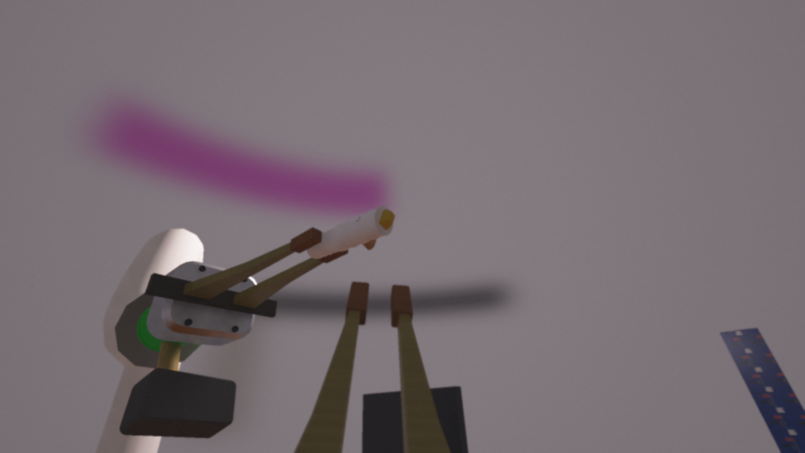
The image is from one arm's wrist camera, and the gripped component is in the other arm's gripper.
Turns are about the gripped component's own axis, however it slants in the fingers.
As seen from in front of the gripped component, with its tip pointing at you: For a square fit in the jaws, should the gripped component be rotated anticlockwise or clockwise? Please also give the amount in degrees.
20° anticlockwise
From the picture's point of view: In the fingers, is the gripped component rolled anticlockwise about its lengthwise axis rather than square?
No
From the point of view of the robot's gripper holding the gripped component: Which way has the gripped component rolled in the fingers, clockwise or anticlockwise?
Anticlockwise
